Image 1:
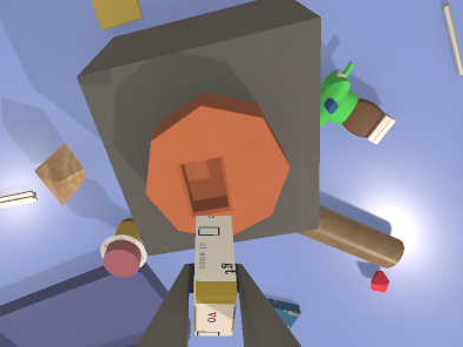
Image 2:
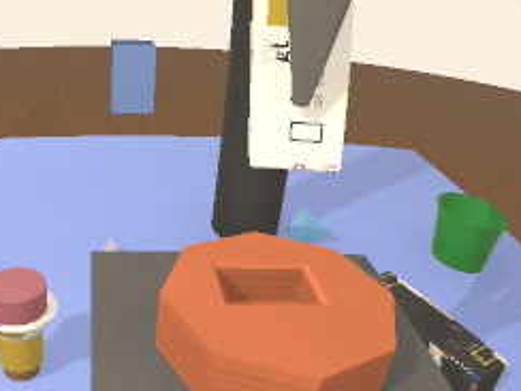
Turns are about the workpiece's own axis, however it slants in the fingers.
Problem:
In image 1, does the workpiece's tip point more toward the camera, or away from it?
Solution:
Away

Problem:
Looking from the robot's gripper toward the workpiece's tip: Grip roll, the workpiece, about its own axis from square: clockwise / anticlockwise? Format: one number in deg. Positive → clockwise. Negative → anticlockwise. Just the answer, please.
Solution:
0

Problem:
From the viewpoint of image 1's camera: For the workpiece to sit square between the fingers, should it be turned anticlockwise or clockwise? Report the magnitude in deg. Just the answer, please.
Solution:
0°

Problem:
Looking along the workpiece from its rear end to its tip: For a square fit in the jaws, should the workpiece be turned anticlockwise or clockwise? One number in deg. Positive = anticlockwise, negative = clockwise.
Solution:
0

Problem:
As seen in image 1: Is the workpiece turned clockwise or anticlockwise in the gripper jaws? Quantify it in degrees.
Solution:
0°
